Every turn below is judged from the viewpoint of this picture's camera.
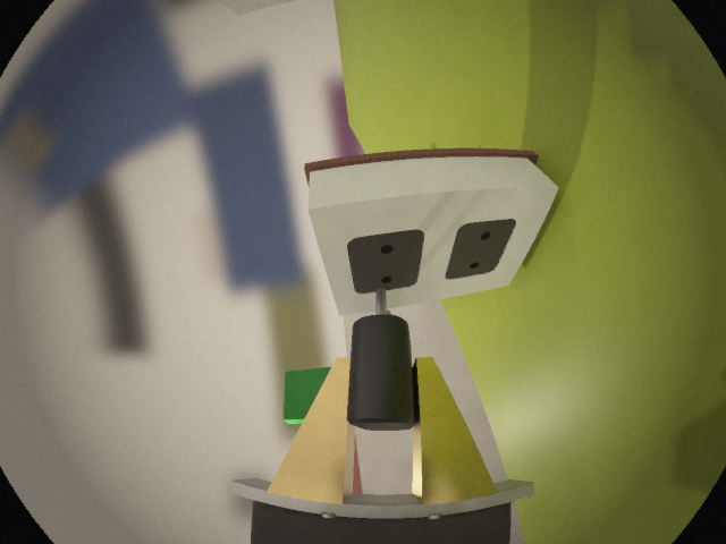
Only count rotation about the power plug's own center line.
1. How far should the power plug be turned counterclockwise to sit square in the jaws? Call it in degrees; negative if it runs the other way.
-8
